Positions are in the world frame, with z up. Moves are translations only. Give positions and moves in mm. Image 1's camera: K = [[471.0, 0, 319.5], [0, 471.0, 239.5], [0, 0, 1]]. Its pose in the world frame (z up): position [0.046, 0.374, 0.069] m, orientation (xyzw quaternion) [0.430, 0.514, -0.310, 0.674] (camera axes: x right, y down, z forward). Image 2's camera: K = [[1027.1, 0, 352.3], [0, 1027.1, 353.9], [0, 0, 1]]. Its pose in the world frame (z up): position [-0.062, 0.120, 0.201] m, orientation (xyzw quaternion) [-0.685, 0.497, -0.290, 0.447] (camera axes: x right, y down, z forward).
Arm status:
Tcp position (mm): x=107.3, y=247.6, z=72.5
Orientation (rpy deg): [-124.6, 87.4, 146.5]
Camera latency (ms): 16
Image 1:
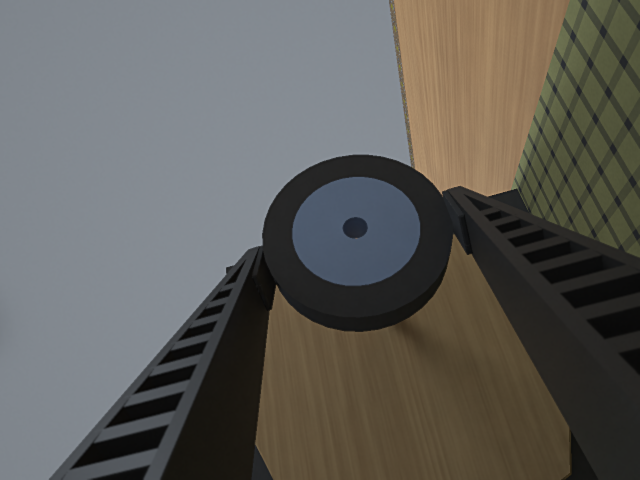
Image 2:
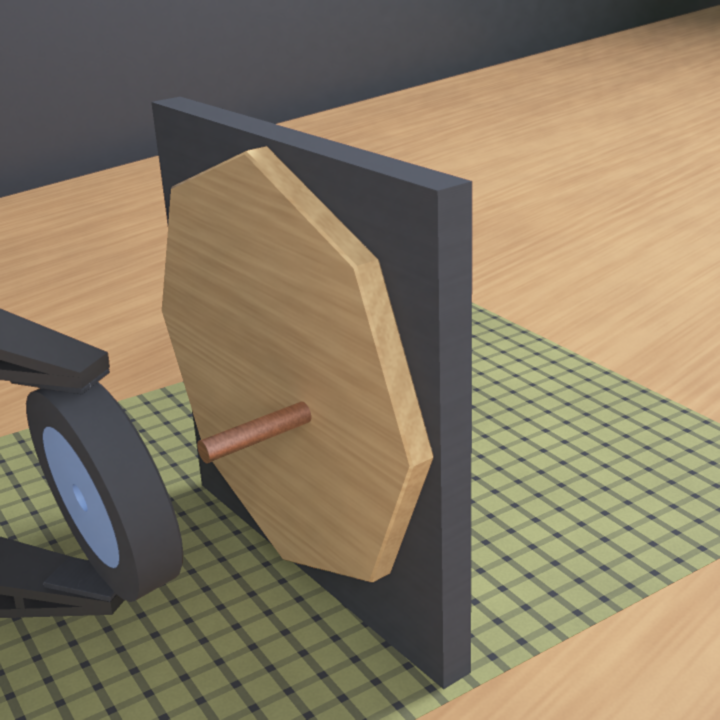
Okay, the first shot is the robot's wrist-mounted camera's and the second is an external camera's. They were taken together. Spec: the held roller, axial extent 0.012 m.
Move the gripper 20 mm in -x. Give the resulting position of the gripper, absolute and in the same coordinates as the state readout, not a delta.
x=87.3, y=247.6, z=72.5
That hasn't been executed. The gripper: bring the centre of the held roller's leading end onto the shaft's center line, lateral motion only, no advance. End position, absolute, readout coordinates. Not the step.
x=109.8, y=251.3, z=67.7
